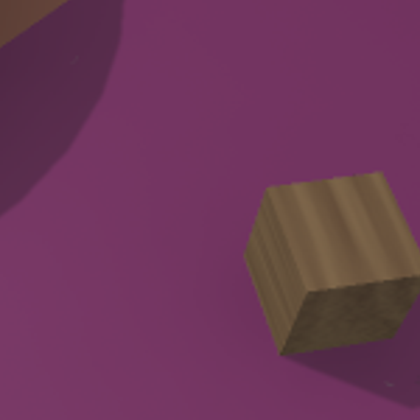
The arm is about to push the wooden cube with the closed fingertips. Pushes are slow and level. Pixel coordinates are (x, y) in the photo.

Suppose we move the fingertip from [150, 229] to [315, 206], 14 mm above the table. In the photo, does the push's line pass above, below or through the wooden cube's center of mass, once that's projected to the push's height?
Above it

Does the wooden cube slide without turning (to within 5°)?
No
